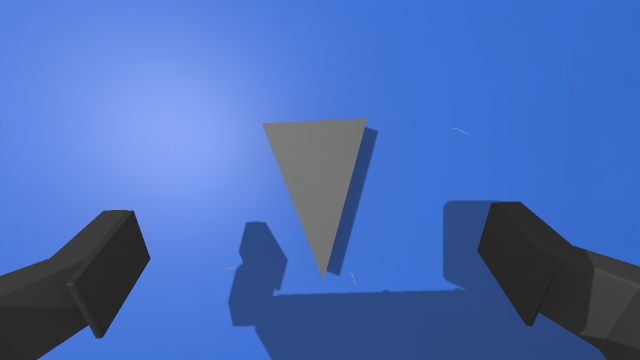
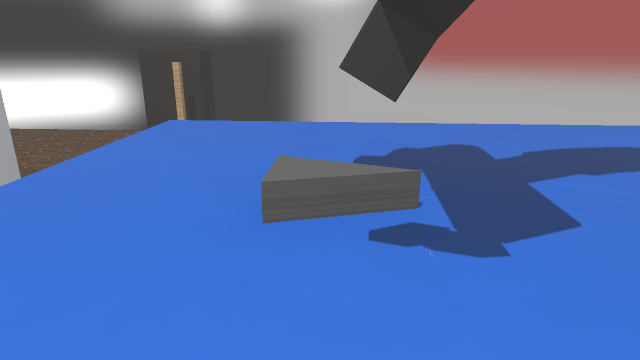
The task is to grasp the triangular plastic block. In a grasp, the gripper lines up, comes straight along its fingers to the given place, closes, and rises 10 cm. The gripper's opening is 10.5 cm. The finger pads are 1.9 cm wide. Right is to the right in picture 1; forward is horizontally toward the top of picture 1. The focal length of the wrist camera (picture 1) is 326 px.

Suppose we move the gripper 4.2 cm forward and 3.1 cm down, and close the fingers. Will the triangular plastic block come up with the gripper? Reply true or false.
false

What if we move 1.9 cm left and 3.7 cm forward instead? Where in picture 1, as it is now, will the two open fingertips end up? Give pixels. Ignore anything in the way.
(81, 112) and (422, 107)
